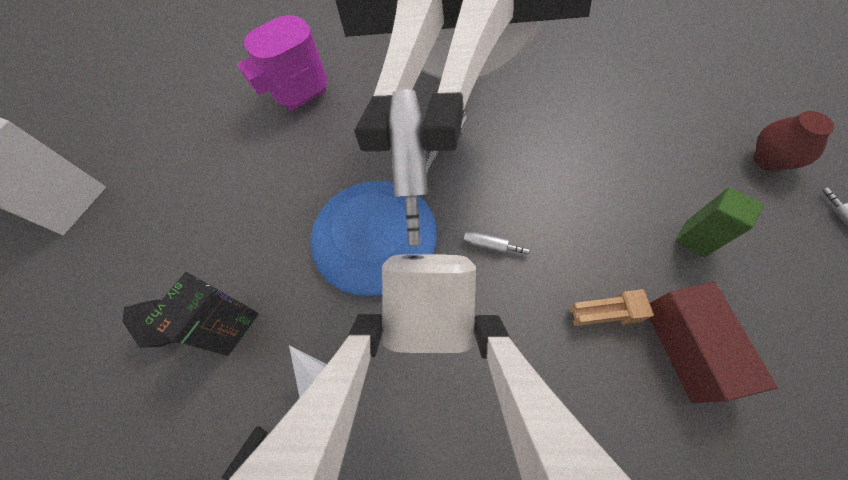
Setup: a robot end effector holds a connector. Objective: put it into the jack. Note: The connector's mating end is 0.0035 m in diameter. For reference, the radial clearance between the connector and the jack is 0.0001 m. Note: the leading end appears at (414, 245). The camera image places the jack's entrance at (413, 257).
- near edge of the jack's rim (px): (413, 258)
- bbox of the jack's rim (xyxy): [407, 256, 418, 258]
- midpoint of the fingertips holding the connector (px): (404, 140)
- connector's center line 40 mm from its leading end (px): (404, 95)
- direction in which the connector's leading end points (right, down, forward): [0.06, 0.99, 0.15]
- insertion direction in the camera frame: [-0.01, 0.99, 0.17]
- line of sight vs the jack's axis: 78°
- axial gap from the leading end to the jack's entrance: 9 mm
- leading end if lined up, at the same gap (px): (413, 231)
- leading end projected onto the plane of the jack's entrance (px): (414, 277)

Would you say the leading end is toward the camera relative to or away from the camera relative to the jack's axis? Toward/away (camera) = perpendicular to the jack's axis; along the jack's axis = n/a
toward

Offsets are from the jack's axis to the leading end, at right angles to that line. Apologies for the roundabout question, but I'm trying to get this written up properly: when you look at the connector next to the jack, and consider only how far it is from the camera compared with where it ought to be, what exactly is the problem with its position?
It's too close to the camera
